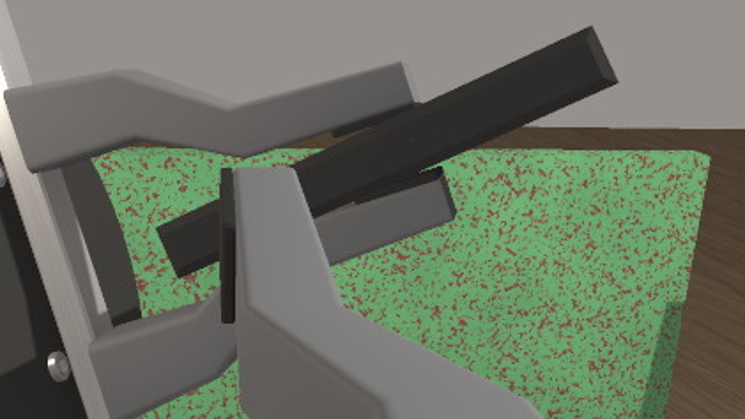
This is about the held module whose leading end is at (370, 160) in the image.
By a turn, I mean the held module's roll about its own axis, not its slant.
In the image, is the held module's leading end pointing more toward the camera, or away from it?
Toward
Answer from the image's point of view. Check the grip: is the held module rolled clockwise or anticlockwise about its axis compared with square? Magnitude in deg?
6.7 degrees anticlockwise
